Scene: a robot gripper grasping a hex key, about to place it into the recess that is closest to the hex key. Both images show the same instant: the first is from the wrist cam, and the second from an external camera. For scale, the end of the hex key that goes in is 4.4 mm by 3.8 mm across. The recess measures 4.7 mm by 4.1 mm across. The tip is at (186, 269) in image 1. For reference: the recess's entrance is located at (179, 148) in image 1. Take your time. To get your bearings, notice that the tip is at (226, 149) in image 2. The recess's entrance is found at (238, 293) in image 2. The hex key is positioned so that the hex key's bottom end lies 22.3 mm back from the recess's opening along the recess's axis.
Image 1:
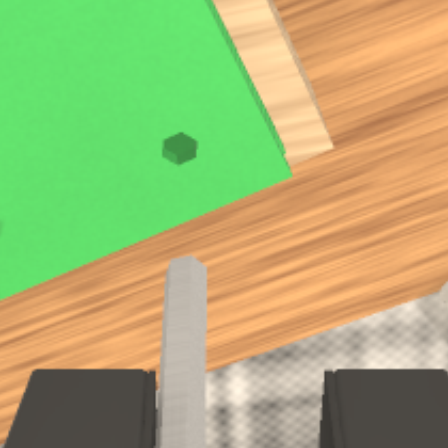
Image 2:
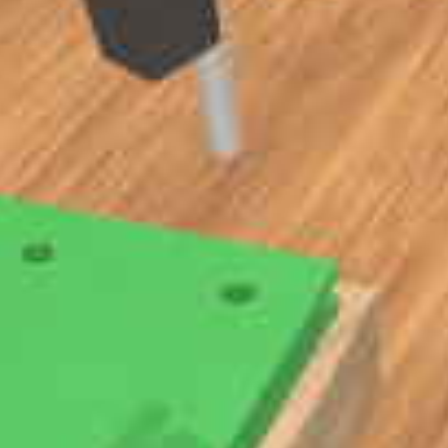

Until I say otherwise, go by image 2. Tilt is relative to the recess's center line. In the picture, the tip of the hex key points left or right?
right
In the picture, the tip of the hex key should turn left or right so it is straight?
left
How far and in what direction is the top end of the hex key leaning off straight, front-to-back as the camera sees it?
3° toward the camera
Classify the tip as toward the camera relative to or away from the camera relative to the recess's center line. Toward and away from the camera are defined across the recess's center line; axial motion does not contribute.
Toward
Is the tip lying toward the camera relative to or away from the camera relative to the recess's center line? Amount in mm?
Toward, 1.0 mm
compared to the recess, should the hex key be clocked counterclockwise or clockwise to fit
counterclockwise
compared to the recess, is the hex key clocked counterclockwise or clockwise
clockwise
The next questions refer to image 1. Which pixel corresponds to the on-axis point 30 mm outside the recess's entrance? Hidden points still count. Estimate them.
(201, 315)
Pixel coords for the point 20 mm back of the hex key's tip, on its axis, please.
(181, 415)
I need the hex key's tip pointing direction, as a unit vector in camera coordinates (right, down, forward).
[-0.01, -0.55, 0.83]
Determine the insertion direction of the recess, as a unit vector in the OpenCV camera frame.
[-0.10, -0.55, 0.83]
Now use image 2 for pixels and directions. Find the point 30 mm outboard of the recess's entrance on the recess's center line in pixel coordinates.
(224, 89)
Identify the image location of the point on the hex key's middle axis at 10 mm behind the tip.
(214, 80)
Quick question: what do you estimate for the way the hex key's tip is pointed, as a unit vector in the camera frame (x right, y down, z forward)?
[0.06, 0.69, 0.72]
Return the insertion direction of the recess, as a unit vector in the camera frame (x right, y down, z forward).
[-0.01, 0.74, 0.68]
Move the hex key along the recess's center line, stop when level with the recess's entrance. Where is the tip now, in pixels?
(236, 298)
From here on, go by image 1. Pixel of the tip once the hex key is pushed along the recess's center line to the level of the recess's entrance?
(172, 153)
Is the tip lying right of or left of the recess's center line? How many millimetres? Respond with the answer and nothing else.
Left, 0.9 mm
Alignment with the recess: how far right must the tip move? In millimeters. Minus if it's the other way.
0.9
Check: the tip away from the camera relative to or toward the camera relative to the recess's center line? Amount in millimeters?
Away, 0.5 mm
